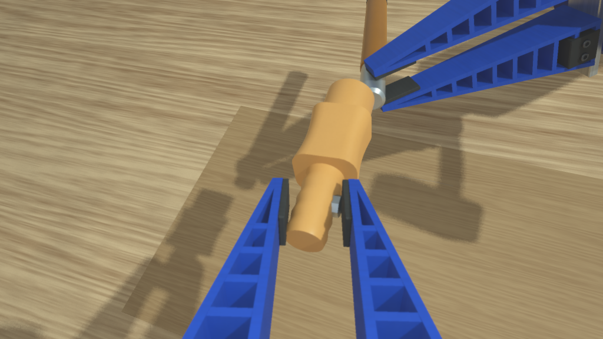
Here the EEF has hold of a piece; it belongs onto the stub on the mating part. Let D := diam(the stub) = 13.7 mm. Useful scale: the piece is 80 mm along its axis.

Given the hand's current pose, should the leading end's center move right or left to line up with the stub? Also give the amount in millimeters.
10 mm right
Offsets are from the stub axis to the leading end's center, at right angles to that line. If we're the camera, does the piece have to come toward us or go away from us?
away from us
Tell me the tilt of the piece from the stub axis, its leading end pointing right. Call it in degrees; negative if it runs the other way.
8
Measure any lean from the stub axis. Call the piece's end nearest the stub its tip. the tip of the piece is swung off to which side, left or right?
right
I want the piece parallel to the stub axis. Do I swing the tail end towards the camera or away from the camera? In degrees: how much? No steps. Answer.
10° towards
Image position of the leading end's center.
[350, 97]
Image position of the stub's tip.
[371, 101]
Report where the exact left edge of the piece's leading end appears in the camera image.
[327, 93]
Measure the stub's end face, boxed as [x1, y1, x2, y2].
[361, 92, 382, 109]
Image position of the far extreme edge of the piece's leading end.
[350, 114]
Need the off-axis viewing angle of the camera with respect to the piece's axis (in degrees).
42
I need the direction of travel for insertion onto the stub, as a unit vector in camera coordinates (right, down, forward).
[0.15, -0.66, 0.74]
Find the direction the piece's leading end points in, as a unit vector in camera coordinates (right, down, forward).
[0.28, -0.75, 0.59]
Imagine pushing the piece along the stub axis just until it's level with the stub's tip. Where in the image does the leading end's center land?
[352, 85]
